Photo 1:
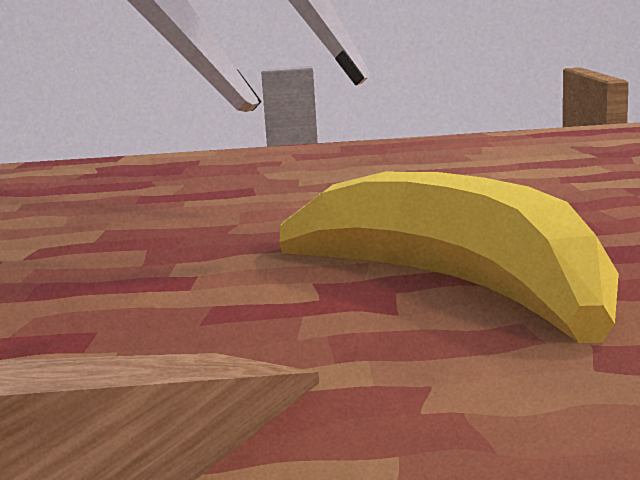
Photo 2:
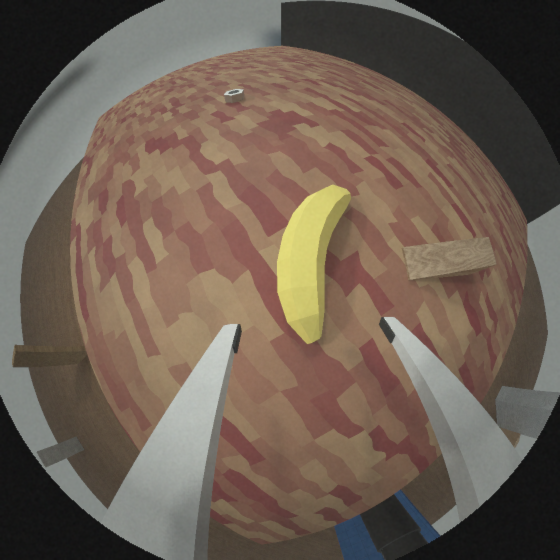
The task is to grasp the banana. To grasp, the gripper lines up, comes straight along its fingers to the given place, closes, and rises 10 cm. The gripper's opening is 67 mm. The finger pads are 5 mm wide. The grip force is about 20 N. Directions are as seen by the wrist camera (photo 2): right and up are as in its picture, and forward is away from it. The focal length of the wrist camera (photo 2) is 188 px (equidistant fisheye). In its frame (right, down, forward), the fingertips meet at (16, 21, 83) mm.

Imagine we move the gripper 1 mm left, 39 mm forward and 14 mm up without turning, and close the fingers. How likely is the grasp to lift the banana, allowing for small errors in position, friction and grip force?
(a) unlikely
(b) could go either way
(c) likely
b
